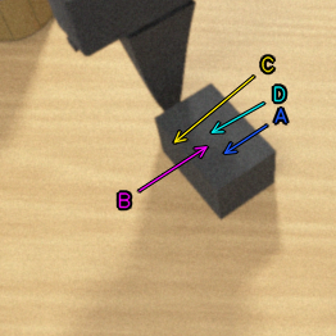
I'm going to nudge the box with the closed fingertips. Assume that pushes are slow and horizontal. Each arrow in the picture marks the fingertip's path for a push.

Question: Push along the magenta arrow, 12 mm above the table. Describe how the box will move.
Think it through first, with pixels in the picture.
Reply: The push goes from [139, 190] to [206, 147].
In the picture, it goes mostly right.
The center of mass is at [216, 151]. Projected to the push's height, it's at [216, 158].
The push's line passes above the center of mass.
Pushing right, above the center of mass, turns it clockwise.
Answer: It slides, and turns clockwise by about 35° (seen from above).
